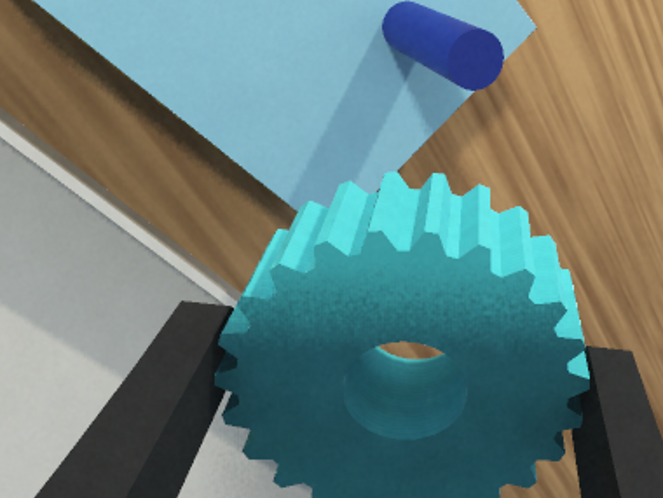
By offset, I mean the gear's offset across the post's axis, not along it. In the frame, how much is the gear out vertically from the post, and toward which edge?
15.8 mm, toward the bottom edge
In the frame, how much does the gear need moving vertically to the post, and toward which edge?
15.8 mm, toward the top edge
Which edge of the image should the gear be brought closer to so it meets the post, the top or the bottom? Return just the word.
top
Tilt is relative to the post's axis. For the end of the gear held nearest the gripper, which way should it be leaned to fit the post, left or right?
right
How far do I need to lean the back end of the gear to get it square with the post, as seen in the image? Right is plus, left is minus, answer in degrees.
26°
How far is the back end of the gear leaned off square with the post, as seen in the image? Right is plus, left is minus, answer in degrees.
-26°
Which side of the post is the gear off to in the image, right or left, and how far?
Left, 38.1 mm
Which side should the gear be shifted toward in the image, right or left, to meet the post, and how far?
Right, 38.1 mm
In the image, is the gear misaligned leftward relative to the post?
Yes
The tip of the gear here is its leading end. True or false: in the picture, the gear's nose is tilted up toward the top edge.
True
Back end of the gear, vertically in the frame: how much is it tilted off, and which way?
3°, down
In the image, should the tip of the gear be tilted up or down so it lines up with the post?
down
